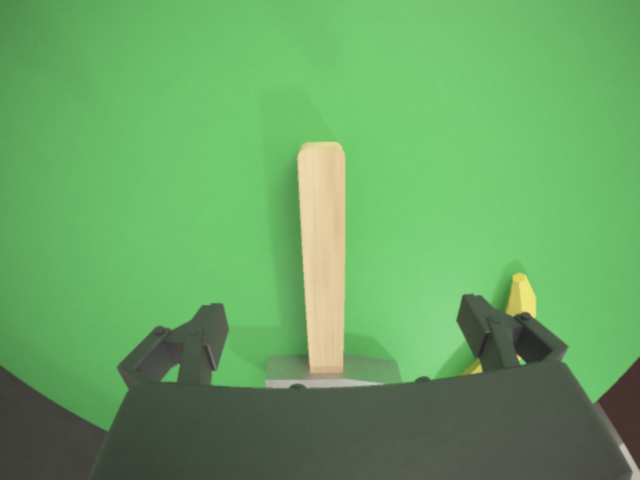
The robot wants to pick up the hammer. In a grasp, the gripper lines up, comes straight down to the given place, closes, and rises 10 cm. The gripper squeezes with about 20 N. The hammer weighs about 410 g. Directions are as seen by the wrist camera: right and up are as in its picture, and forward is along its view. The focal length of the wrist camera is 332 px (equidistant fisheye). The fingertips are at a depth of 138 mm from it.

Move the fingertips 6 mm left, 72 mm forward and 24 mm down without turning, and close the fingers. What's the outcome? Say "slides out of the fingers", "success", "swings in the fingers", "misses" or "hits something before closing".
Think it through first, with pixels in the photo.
Open fingertips: (249, 326) and (405, 321)
Their height above the table: 9 mm
Way in: clear.
The fingers overlap it by 9 mm from their tips.
Width at the pads: 21 mm
Once gripped, the pads press on it head-on.
Weight: about 410 g
Center of mass: (322, 370), 40 mm horizontally from the middle of where it's gripped
The pads can hold that.
Answer: success
